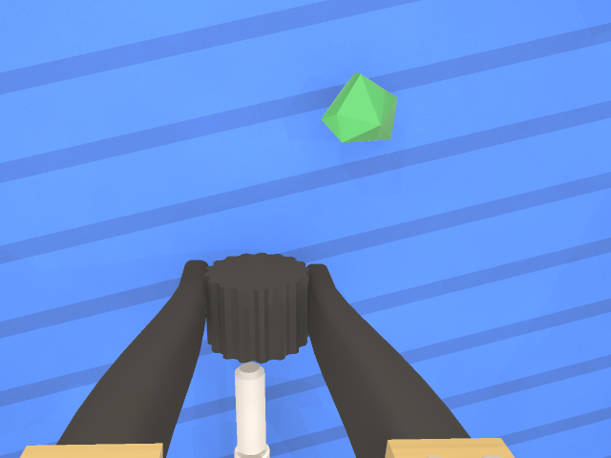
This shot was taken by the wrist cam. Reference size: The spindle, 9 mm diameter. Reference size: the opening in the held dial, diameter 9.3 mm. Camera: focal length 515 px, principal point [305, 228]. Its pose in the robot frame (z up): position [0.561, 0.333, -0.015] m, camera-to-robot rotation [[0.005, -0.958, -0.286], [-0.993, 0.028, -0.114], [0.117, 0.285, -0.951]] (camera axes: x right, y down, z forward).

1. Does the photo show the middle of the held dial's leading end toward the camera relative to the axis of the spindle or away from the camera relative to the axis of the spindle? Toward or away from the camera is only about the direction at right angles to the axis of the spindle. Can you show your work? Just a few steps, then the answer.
Leading end at [258, 336], spindle at [249, 367]
Gap along the axis ≈ 11.4 mm
Pushed straight on, it lands at [259, 371]
Its miss has a component of 4.6 px toward the camera
Scale that way ≈ 1.83 px/mm
Offset = 4.6 / 1.83 = 2.5 mm
Final answer: toward
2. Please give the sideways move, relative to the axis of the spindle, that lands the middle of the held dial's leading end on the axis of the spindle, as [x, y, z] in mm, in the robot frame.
[0.0, 2.8, -2.5]
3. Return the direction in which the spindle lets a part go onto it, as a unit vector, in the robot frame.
[-1.00, 0.00, 0.00]
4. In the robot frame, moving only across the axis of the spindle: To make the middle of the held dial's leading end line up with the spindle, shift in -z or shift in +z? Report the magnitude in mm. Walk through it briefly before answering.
Move right ≈ -2.9 mm, along [0.00, -1.00, 0.01]
Move away from the camera ≈ 2.5 mm, along [0.00, -0.01, -1.00]
z: -2.9 × 0.01 + 2.5 × -1.0 = -2.5 mm
Final answer: -z, 2.5 mm
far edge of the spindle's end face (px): [249, 362]
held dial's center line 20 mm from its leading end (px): [257, 272]
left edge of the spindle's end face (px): [239, 367]
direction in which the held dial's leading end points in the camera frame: [-0.01, 0.96, 0.29]
